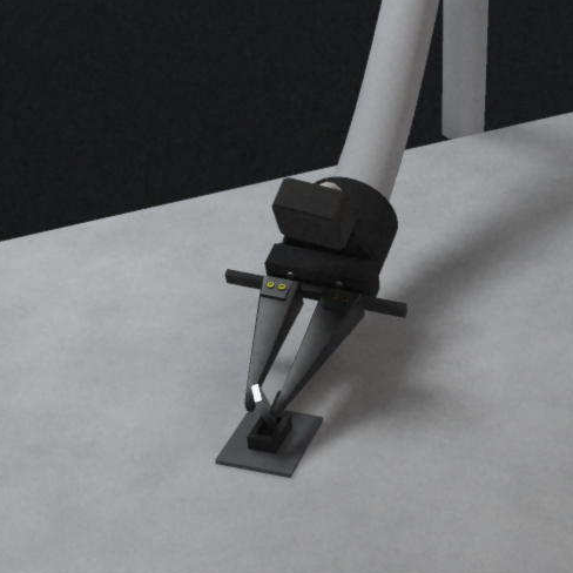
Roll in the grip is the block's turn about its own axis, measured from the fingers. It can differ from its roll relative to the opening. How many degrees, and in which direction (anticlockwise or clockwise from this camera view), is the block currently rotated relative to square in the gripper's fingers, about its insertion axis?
32.4°, anticlockwise
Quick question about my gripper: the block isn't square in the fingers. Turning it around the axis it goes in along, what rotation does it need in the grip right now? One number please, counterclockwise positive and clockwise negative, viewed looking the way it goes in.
-32.4°
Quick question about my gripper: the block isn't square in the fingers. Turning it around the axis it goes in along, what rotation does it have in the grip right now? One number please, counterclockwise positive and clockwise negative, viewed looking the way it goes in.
32.4°
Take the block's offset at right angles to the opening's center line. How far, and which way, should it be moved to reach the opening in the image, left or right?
2 mm left
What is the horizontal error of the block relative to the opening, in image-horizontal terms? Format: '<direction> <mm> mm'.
right 2 mm
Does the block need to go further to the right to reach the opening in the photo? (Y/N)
N
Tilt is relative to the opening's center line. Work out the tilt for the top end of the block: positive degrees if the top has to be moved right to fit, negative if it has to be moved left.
+16.0°
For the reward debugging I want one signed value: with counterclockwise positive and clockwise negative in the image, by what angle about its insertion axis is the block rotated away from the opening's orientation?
29.9°
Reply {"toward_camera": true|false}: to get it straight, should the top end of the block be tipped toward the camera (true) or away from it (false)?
{"toward_camera": false}
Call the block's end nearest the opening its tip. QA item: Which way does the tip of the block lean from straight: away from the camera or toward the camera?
The tip leans 13.5° away from the camera.
